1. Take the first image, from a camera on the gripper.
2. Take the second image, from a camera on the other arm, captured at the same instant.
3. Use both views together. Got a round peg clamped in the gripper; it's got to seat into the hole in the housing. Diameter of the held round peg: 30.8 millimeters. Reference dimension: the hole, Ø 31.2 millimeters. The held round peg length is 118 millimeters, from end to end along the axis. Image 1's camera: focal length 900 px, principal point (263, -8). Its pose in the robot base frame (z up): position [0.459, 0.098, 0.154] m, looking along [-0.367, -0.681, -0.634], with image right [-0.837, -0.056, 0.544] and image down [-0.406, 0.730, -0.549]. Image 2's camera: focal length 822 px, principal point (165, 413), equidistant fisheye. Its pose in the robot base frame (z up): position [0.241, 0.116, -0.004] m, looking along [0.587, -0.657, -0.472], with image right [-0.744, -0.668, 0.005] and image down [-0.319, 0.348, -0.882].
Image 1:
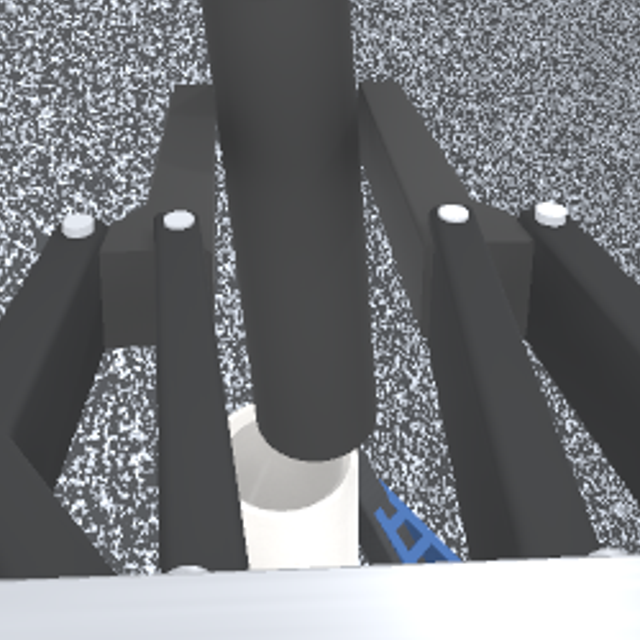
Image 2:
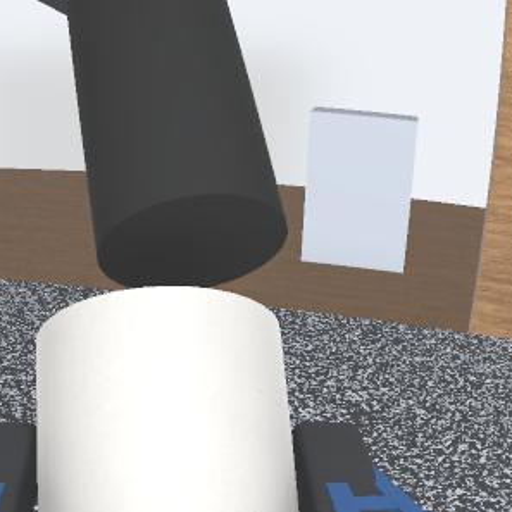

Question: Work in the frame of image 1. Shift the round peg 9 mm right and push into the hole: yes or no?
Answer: No. That move goes the wrong way. Swing the round peg's rear end 3.6° right and 3.9° to the far side, pivoting on its tip. Shift the round peg 9 mm left. Then guide it straight in.
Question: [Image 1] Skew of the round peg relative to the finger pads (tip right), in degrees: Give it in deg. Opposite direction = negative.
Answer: 5.7
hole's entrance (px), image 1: (281, 453)
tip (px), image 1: (316, 410)
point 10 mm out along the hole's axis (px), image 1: (280, 421)
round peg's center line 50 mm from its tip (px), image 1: (300, 246)
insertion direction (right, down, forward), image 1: [0.03, 0.95, 0.30]
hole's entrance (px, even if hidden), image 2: (158, 340)
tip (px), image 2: (193, 247)
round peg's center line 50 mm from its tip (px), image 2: (150, 26)
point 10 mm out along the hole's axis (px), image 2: (155, 285)
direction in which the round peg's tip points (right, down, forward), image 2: [0.15, 0.94, -0.31]
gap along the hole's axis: 13 mm
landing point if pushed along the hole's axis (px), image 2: (199, 322)
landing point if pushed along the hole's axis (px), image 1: (317, 451)
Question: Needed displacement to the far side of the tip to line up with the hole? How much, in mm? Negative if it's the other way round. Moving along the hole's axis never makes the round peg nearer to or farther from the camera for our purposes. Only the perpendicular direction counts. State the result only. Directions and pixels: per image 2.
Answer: 6
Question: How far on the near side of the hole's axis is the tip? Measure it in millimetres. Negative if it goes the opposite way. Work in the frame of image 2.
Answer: 6
